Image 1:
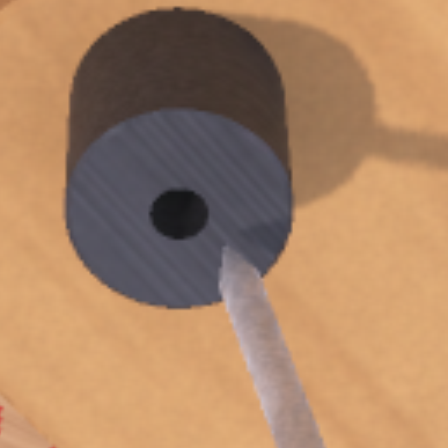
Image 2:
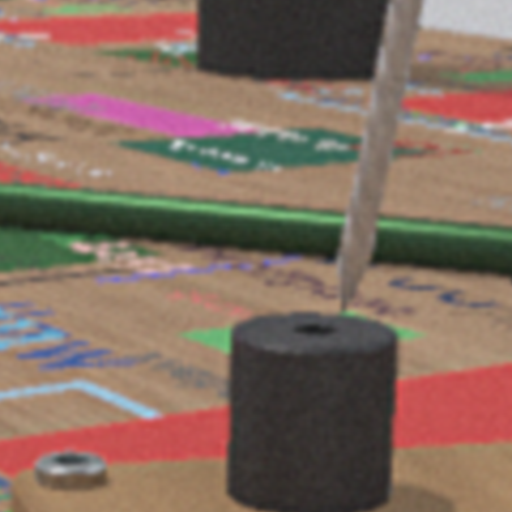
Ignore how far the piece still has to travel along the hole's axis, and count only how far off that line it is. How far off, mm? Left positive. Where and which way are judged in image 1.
-3 mm
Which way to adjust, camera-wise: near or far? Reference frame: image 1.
Near.
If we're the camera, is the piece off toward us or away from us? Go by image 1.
away from us
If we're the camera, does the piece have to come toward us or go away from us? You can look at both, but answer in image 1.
toward us
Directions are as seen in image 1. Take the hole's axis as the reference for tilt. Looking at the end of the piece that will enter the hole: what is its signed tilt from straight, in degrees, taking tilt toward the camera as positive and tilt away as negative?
3°
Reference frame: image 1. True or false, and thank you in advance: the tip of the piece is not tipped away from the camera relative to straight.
True
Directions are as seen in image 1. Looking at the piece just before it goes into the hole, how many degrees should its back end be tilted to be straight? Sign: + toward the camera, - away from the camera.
+3°
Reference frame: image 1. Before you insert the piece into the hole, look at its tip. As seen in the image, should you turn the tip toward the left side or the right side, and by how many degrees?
The right side, 10 degrees
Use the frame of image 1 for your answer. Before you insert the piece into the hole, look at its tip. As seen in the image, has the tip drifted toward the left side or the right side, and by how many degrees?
The left side, 10 degrees
